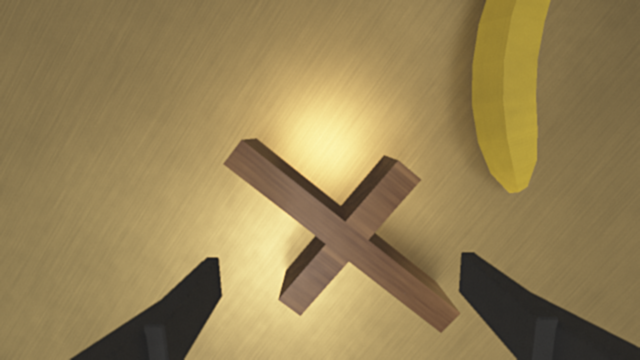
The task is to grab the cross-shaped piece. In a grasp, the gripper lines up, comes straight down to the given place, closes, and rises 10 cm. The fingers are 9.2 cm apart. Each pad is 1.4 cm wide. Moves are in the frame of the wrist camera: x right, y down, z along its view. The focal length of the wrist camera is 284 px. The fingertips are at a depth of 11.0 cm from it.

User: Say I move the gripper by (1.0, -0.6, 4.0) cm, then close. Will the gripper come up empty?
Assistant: No.

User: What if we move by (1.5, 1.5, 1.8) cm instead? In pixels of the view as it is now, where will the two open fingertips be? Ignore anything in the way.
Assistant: (267, 295) and (471, 291)

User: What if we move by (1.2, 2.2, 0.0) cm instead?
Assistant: (251, 333) and (489, 329)
